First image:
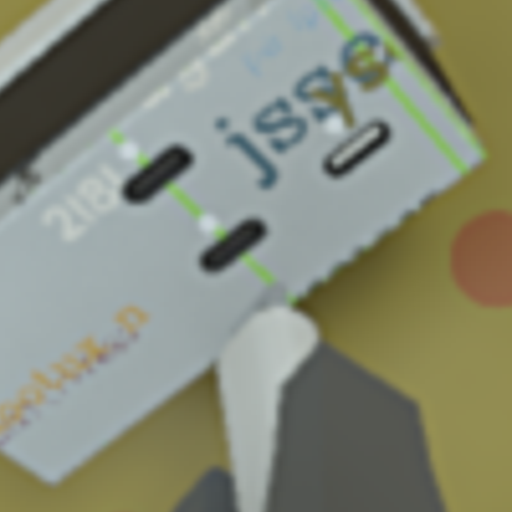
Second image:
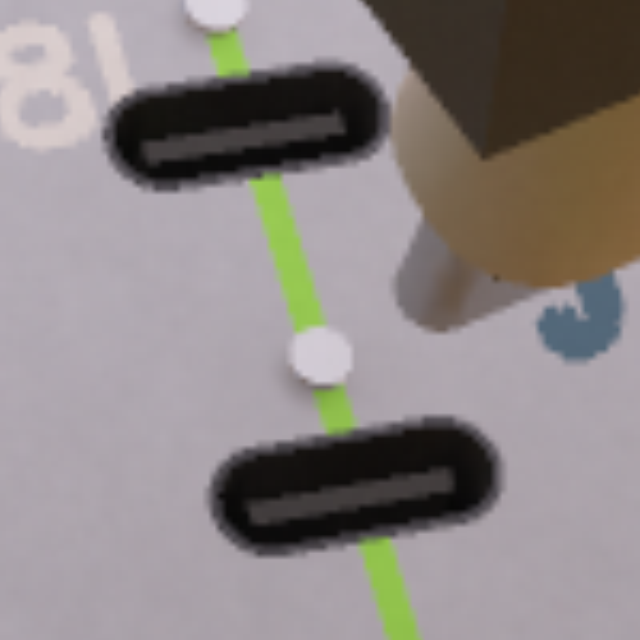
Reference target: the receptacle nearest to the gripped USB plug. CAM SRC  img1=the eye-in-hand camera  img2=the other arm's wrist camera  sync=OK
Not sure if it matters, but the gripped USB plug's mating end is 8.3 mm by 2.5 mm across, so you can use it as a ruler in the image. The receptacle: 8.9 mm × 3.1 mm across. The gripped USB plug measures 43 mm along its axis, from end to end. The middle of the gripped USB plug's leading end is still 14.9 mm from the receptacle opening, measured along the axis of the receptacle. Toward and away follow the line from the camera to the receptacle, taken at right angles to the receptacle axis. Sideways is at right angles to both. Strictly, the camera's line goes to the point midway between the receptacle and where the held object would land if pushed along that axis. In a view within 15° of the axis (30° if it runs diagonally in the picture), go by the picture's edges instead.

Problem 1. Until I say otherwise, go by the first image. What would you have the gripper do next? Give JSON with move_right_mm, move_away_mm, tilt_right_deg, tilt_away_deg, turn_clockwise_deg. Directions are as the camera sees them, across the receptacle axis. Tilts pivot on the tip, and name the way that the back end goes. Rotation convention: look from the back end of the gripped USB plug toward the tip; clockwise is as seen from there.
{"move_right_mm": -1.4, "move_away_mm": 0.9, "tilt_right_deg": 0, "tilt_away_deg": 0, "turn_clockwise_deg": 14}
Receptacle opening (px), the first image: (233, 245)
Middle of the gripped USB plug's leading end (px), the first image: (258, 309)
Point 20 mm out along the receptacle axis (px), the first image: (252, 346)
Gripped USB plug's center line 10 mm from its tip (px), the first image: (270, 365)
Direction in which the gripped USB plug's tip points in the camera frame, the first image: [-0.23, -0.56, 0.79]
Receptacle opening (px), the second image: (356, 486)
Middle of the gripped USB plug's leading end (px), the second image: (521, 259)
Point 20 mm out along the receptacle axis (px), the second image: (507, 184)
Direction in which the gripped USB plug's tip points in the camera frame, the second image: [-0.20, 0.41, 0.89]
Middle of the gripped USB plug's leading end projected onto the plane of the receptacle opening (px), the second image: (407, 477)
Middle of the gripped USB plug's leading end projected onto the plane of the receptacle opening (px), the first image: (243, 237)
